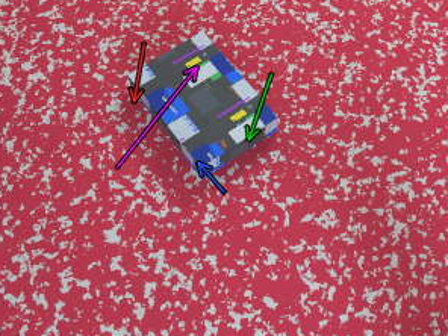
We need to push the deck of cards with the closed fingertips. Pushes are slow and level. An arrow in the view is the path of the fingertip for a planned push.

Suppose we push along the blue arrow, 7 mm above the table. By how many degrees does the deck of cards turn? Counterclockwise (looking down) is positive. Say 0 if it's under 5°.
-9
